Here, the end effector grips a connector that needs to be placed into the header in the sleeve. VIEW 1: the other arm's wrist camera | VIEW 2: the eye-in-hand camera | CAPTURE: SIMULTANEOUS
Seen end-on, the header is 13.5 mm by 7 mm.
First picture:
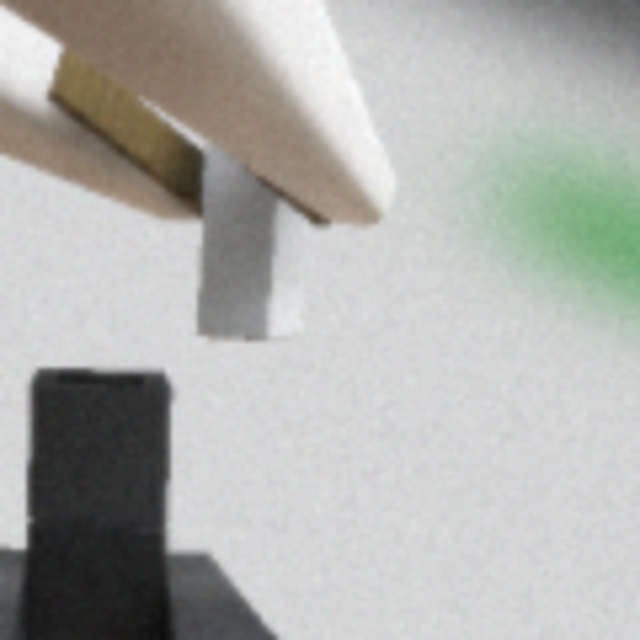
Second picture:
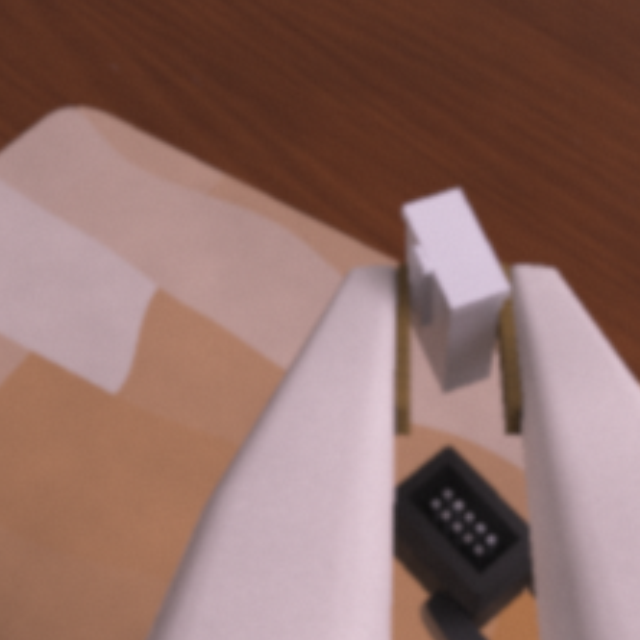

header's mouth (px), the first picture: [101, 377]
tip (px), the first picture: [250, 336]
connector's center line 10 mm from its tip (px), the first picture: [256, 225]
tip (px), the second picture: [446, 345]
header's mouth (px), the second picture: [463, 517]
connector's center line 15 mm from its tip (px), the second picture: [452, 284]
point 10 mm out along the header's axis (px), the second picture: [467, 489]
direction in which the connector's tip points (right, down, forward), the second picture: [-0.05, 0.54, 0.84]
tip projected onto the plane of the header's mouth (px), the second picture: [446, 354]
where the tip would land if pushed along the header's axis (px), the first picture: [248, 365]
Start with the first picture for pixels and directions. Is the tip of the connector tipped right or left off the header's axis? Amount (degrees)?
1 degree left
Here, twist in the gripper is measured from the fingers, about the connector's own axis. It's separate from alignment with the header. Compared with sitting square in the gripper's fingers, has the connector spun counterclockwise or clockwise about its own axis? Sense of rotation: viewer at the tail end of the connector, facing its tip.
counterclockwise
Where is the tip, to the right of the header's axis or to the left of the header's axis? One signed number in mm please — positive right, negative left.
12.6
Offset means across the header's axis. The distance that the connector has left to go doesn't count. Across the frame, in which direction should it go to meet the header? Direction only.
left
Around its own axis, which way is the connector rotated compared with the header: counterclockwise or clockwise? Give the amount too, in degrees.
19 degrees clockwise
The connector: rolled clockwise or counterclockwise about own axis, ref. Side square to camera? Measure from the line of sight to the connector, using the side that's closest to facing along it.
clockwise
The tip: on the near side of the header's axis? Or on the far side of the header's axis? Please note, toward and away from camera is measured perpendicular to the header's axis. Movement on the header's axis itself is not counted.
far side
